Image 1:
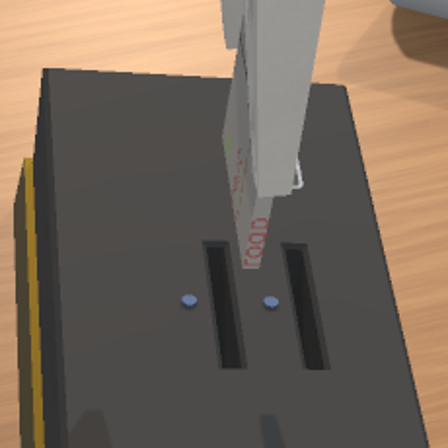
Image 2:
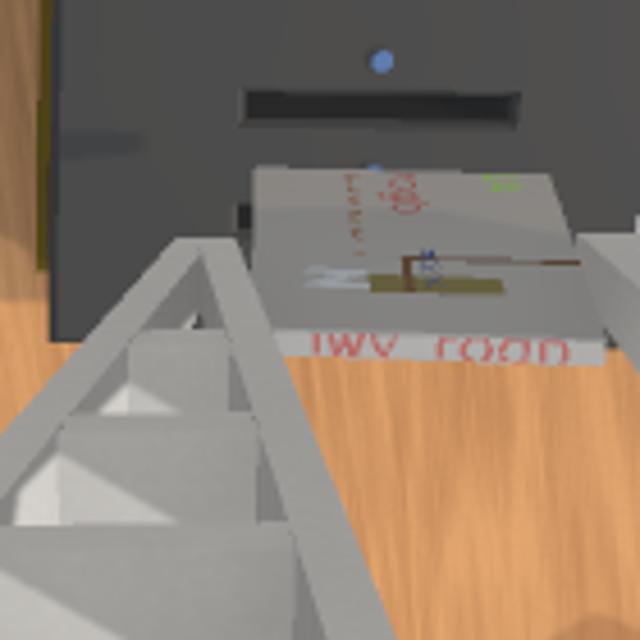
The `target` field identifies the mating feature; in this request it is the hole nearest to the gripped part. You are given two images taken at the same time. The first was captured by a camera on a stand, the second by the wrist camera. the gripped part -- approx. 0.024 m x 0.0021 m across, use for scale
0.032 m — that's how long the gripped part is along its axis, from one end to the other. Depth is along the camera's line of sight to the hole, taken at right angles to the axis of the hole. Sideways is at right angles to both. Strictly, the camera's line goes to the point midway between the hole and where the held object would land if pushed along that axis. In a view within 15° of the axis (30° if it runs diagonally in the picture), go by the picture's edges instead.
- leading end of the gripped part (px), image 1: (239, 201)
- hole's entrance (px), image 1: (224, 302)
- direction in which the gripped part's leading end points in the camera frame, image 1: [-0.25, 0.71, 0.66]
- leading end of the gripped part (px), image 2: (400, 182)
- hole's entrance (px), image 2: (378, 109)
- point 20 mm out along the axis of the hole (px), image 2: (414, 193)
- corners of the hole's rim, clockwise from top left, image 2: (245, 94), (513, 98), (510, 124), (244, 120)
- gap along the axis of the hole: 19.1 mm
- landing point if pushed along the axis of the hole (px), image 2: (366, 103)
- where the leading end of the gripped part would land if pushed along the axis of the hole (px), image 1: (220, 308)
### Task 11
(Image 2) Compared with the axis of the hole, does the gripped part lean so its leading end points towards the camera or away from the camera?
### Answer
away
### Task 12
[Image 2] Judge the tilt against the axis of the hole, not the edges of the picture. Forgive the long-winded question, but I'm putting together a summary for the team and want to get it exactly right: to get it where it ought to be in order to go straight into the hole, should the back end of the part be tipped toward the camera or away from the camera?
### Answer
Away
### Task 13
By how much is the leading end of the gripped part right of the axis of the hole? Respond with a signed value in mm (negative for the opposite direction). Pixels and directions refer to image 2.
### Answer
-0.7
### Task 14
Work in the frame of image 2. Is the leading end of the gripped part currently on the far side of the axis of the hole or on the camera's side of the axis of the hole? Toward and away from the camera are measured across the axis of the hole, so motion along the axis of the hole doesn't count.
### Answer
camera's side
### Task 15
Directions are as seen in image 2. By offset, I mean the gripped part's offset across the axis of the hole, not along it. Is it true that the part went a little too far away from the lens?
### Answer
No
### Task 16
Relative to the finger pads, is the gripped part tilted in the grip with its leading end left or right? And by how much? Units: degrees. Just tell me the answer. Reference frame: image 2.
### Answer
right, 6 deg
